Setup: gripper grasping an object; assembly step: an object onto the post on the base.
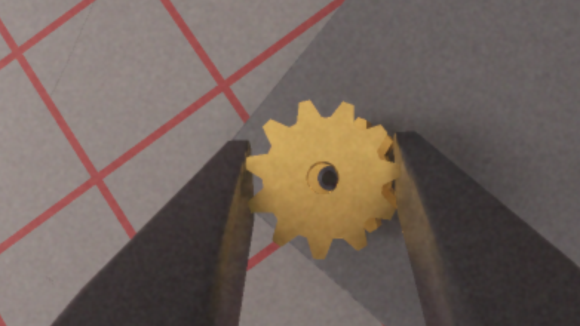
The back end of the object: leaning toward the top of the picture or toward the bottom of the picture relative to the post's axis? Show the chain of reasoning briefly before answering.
Leading end at (322, 179)
10 mm back along its center line: (322, 178)
If it were straight, that would be at (316, 179)
The difference has a component of 1.7 px toward the top of the picture
At about 5.53 px/mm, that's 1.7 / 5.53 = 0.3 mm
Its back end leans asin(0.3 / 10) = 2° that way, so its leading end points toward the bottom of the picture
=> up

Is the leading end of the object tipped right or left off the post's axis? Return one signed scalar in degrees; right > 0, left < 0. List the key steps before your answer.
Leading end at (322, 179)
10 mm back along its center line: (322, 178)
If it were straight, that would be at (316, 179)
The difference has a component of 6.8 px right
At about 5.38 px/mm, that's 6.8 / 5.38 = 1.3 mm
Its back end leans asin(1.3 / 10) = 7° that way, so its leading end points left
=> -7

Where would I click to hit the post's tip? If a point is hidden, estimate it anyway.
(329, 178)

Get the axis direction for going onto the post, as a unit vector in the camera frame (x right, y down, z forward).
[0.12, 0.17, 0.98]

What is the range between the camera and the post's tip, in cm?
19.5 cm

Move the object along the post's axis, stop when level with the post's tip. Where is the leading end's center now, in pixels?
(328, 178)

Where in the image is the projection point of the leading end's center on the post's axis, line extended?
(323, 179)
